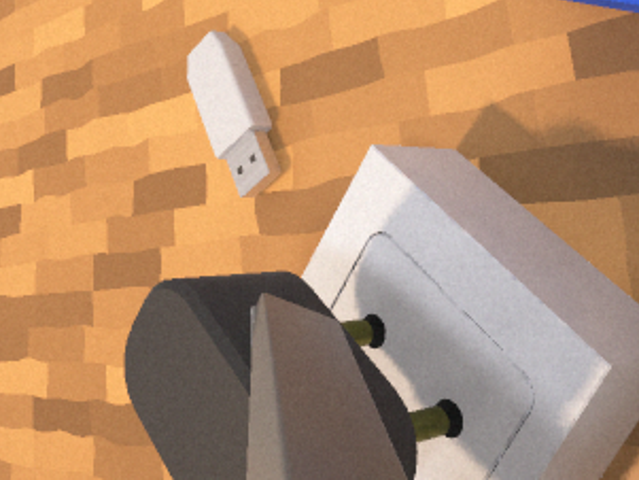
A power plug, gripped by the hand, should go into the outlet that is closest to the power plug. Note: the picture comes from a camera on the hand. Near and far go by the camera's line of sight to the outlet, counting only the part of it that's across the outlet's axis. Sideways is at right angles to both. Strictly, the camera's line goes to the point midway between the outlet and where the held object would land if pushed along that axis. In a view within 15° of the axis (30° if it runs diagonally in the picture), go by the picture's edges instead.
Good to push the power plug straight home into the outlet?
Yes. It's lined up and straight, so guide it straight in.
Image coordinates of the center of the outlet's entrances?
(409, 372)
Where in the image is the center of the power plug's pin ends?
(400, 374)
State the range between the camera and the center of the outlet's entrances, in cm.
16.5 cm
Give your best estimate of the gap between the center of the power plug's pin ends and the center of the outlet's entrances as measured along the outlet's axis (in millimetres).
1.8 mm
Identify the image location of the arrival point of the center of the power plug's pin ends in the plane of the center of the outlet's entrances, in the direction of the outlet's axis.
(407, 372)
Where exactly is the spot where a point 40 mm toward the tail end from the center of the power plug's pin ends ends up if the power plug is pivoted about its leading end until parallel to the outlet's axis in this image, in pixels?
(216, 412)
